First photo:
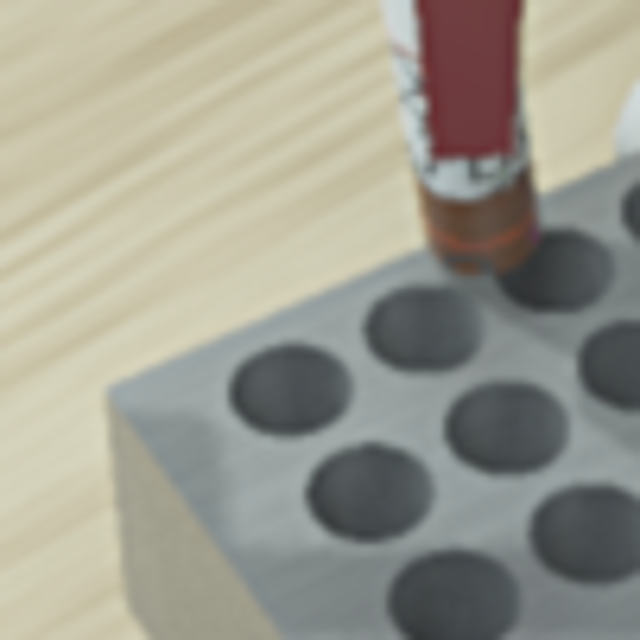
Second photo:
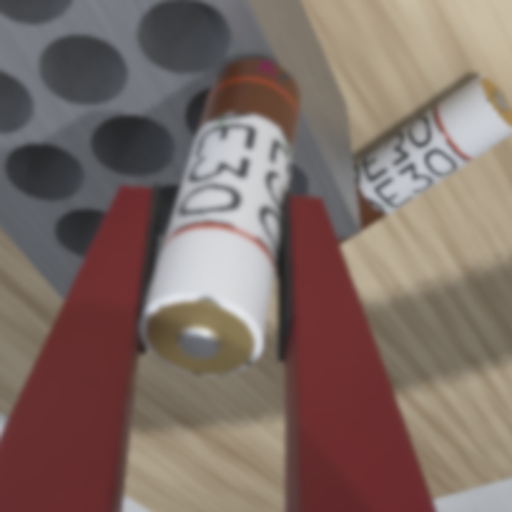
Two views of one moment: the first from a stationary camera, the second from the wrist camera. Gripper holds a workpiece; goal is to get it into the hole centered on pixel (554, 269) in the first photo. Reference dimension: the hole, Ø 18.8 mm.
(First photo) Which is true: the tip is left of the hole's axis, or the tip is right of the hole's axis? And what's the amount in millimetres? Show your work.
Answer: Tip at (482, 228), hole at (554, 269)
Gap along the axis ≈ 4.9 mm
Pushed straight in, it lands at (483, 251)
Its miss has a component of 71.9 px left
Scale that way ≈ 6.56 px/mm
Offset = 71.9 / 6.56 = 11.0 mm
So: 11.0 mm left
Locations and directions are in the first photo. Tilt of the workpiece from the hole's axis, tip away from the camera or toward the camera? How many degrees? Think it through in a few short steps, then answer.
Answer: Tip at (482, 228)
10 mm back along its center line: (476, 187)
If it were straight, that would be at (482, 180)
The difference has a component of 6.6 px toward the camera
At about 4.68 px/mm, that's 6.6 / 4.68 = 1.4 mm
Its rear end leans asin(1.4 / 10) = 8° that way, so its tip points away from the camera
So: 8° away
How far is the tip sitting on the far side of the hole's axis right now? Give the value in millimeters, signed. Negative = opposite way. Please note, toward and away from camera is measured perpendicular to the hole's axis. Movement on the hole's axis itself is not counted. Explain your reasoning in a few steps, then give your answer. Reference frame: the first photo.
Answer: The first photo: tip at (482, 228), hole at (554, 269)
The second photo: tip at (256, 96), hole at (229, 117)
Let g be the gap along the axis, d the offset away from the first photo's camera, and s the offset to the right in the first photo
s ≈ -11.0 mm
In the first photo it looks 6.0 mm out along the axis: 0.7 g + 0.71 d + 0.01 s = 6.0
In the second photo it looks 5.3 mm across the axis (right is positive): 0.99 d - 0.13 s = 5.3
Solving: g = 4.8 mm, d = 3.9 mm
So: 3.9
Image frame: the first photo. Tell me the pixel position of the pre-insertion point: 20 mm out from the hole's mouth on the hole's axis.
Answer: (555, 173)
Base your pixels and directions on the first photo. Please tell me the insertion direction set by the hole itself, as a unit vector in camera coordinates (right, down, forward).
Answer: [0.03, 0.79, 0.61]
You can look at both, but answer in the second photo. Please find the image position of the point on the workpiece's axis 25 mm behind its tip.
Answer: (238, 172)
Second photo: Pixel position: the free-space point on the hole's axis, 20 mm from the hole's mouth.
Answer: (226, 184)
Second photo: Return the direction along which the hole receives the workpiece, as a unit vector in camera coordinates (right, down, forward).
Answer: [0.05, -0.64, 0.77]
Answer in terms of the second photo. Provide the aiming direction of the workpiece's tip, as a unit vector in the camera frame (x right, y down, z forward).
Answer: [0.17, -0.54, 0.82]
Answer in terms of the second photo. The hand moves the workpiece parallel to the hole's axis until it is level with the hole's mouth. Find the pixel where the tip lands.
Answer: (256, 81)
